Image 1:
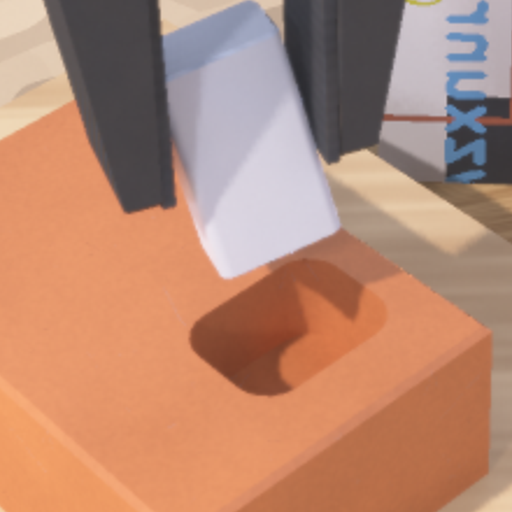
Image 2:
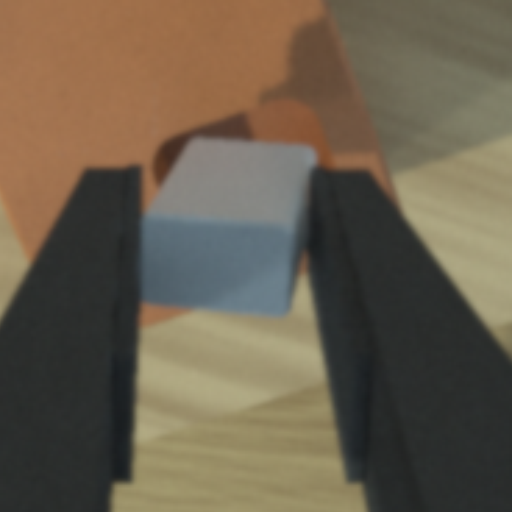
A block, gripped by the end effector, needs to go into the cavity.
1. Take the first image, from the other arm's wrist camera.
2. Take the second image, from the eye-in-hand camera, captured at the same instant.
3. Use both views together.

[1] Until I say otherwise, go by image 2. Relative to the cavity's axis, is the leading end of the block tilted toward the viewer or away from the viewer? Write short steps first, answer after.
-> Leading end at (250, 179)
20 mm back along its center line: (227, 235)
If it were straight, that would be at (261, 264)
The difference has a component of 29.6 px toward the viewer
At about 8.43 px/mm, that's 29.6 / 8.43 = 3.5 mm
Its rear end leans asin(3.5 / 20) = 10° that way, so its leading end points away from the viewer
=> away

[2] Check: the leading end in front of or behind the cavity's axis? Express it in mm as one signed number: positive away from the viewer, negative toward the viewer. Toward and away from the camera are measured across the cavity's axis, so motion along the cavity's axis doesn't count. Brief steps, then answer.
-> Image 2: leading end at (250, 179), cavity at (245, 174)
Image 1: leading end at (271, 237), cavity at (288, 325)
Let g be the gap along the axis, d the offset away from image 2's camera, and s the offset to the right in image 2
s ≈ 0.6 mm
In image 2 it looks 0.7 mm out along the axis: 0.44 g + 0.9 d = 0.7
In image 1 it looks 10.5 mm out along the axis: 0.72 g - 0.62 d + 0.31 s = 10.5
Solving: g = 10.6 mm, d = -4.4 mm
=> -4.4

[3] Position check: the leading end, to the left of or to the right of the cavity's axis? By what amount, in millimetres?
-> right, 0.6 mm

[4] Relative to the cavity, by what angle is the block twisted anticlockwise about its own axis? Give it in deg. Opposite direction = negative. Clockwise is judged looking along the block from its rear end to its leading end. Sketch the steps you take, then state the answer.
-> Across its leading end, its midline runs from (190, 175) to (311, 184)
Matched to the cavity, that would run from (194, 196) to (308, 162)
So it's rolled about 21° clockwise
=> -21

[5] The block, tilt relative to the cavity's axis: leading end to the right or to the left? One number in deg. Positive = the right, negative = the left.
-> +9

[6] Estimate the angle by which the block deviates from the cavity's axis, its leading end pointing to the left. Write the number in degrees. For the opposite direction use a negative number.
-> -9
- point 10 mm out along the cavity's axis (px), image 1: (285, 263)
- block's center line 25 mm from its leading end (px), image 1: (214, 67)
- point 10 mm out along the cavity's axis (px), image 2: (249, 210)
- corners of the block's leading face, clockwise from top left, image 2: (191, 139), (313, 148), (310, 220), (189, 210)
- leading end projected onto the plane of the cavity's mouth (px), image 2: (246, 142)
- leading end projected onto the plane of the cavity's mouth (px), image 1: (275, 301)

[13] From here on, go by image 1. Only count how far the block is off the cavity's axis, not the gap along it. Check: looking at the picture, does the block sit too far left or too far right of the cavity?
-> Too far left

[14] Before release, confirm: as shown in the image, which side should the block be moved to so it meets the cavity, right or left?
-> Right

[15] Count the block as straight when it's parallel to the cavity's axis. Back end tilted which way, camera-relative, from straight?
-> Away from the camera.

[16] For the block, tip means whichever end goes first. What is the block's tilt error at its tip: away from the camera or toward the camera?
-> The tip is off by 5° toward the camera.
